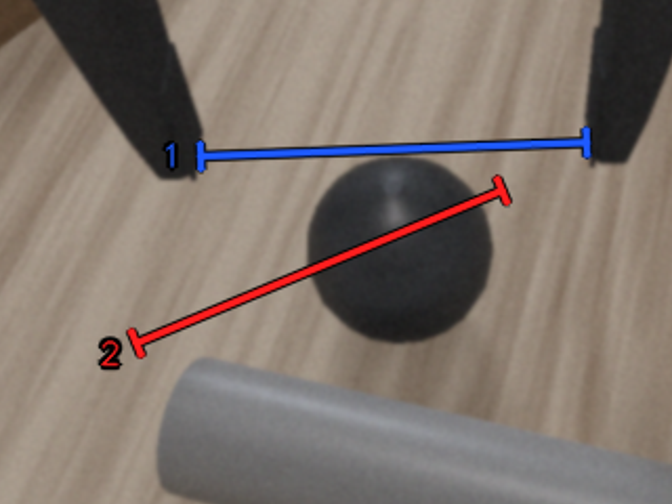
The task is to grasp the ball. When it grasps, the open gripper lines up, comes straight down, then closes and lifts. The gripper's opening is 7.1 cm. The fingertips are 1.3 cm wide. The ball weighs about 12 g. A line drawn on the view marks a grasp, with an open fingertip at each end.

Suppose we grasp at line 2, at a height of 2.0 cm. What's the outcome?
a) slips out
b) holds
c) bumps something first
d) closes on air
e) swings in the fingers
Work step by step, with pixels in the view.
Open fingertips: [136, 343] and [501, 190]
Way in: clear.
The fingers overlap it by 1.4 cm from their tips.
Width at the pads: 3.2 cm
Once gripped, the pads press on it about 10° from head-on.
Weight: about 12 g
Center of mass: [400, 250], 0.1 cm horizontally from the middle of where it's gripped
The pads can hold that.
Answer: b
